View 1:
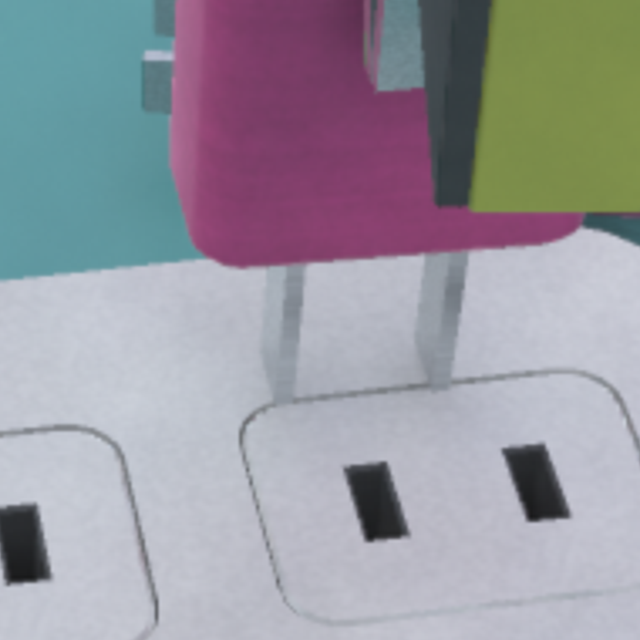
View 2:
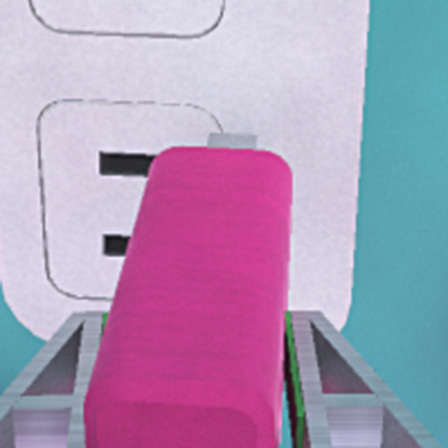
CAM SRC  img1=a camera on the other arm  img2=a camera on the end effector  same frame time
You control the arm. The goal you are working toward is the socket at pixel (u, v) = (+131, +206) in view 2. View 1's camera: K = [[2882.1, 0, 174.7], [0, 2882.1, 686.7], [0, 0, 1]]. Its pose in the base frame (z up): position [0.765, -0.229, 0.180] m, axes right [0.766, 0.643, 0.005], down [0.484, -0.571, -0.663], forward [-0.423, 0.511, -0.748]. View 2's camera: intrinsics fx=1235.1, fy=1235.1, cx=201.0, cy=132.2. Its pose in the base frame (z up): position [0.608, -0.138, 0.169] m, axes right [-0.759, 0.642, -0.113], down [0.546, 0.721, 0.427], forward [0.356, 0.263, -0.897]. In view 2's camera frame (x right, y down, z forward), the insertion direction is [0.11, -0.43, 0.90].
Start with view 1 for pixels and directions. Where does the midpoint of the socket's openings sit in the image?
(456, 491)

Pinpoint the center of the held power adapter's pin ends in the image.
(353, 375)

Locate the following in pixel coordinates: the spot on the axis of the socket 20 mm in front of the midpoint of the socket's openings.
(478, 294)

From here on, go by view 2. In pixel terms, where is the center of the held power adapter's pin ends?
(233, 179)

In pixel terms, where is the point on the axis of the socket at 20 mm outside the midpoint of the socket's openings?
(104, 285)

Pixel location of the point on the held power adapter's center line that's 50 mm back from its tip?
(192, 432)

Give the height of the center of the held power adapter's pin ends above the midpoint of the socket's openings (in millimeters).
0 mm

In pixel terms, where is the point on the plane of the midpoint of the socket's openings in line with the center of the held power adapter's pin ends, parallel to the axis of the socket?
(233, 178)

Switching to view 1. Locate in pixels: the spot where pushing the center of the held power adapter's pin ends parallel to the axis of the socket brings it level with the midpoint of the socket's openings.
(353, 378)

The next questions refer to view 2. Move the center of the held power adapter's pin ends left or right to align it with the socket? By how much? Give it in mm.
Left, 12 mm

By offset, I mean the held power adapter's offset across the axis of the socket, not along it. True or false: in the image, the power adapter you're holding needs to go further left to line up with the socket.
True

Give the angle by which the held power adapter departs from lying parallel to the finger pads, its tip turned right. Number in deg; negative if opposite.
7

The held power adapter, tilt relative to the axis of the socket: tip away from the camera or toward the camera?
Toward

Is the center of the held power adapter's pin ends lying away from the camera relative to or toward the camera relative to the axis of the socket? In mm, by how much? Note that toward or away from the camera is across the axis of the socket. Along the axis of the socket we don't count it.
Toward, 8 mm

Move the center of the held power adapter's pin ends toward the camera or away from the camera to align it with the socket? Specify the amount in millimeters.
Away, 8 mm

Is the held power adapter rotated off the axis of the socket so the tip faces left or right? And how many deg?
Left, 1°

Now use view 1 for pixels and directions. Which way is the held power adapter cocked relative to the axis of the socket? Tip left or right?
Left

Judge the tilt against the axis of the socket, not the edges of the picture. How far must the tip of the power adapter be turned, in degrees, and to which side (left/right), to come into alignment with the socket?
2 degrees, right
